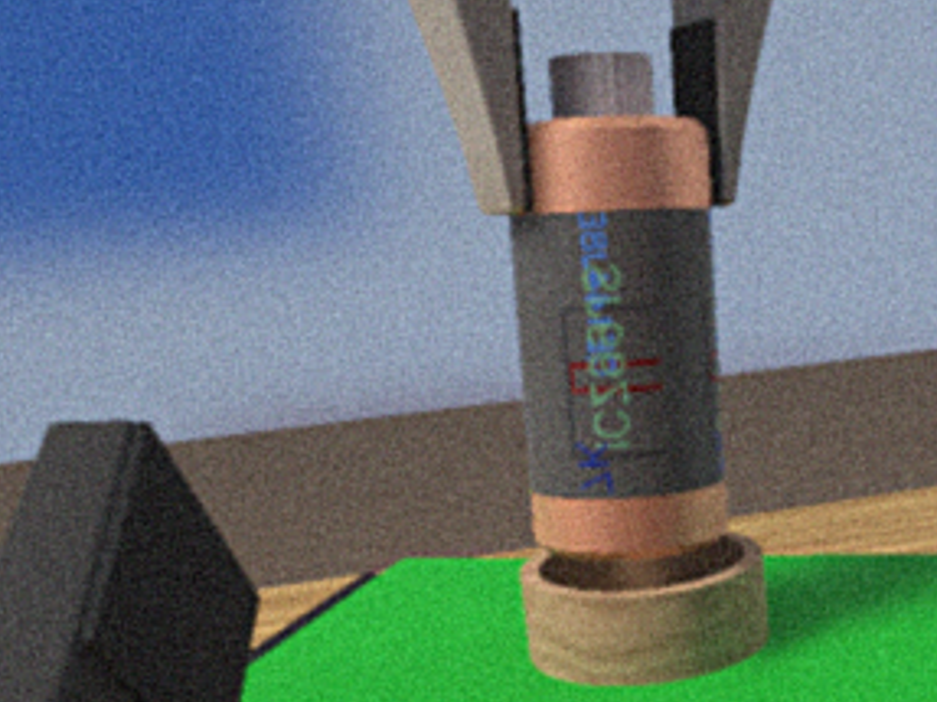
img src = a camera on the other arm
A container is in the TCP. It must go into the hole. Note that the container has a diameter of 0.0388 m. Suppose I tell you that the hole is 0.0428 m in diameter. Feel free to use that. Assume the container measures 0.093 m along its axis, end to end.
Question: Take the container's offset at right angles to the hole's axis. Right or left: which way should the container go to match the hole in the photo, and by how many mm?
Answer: Right, 1.5 mm
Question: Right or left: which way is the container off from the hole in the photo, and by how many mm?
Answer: Left, 1.5 mm
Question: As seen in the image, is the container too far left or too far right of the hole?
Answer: Too far left
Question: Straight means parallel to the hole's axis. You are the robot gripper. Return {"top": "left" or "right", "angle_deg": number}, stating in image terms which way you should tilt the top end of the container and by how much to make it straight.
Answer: {"top": "left", "angle_deg": 2}
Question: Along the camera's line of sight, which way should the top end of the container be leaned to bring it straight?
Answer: Toward the camera
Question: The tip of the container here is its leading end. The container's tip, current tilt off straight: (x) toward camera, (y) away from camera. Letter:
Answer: x
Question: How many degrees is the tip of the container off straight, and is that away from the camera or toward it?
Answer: 4°, toward the camera
